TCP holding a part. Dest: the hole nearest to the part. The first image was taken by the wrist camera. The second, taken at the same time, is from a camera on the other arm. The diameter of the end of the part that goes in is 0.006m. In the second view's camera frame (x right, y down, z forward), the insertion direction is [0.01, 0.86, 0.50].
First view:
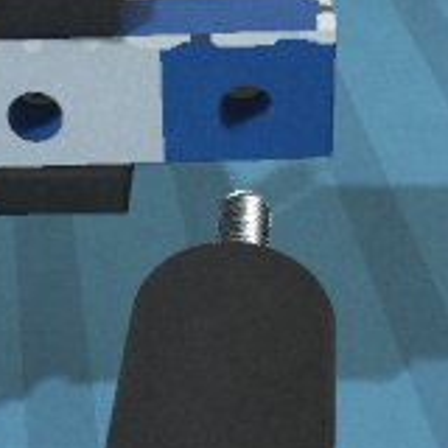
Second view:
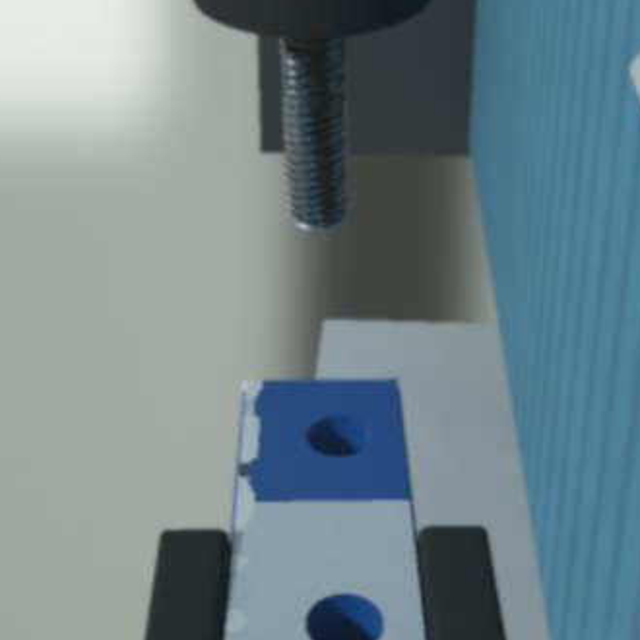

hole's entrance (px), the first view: (246, 110)
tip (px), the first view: (244, 211)
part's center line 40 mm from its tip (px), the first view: (222, 430)
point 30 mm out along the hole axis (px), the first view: (258, 232)
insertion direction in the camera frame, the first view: [0.01, -0.56, 0.83]
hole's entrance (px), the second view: (338, 435)
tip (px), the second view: (317, 215)
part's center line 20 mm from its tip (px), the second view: (313, 24)
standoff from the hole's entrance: 28.8 mm
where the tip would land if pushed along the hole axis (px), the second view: (320, 444)
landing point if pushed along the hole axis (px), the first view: (234, 96)

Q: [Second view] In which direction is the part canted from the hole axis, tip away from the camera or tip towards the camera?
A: away

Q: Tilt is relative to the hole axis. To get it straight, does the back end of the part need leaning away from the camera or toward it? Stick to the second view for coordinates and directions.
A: Away from the camera

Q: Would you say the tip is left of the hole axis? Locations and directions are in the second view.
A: yes

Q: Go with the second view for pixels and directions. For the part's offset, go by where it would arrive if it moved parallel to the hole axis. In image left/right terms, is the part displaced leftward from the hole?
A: Yes

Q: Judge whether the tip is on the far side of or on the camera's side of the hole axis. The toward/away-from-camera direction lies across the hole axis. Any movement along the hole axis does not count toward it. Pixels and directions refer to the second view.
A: camera's side
